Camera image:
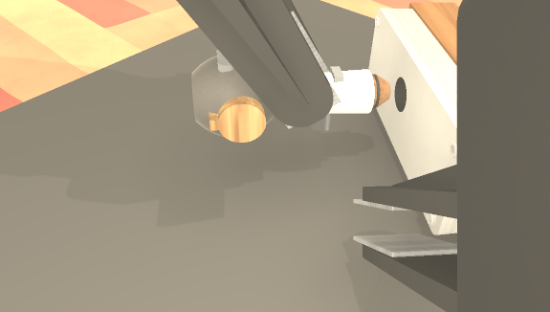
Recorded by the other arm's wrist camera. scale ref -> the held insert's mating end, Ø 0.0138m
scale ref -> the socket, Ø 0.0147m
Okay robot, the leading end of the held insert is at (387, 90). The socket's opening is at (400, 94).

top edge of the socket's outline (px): (400, 77)
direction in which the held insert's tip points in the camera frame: [0.97, -0.07, 0.25]
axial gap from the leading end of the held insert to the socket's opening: 6.1 mm
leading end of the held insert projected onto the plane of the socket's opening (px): (401, 90)
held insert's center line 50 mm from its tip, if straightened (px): (266, 94)

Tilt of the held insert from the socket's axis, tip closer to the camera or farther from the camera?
farther
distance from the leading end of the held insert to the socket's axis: 2.1 mm
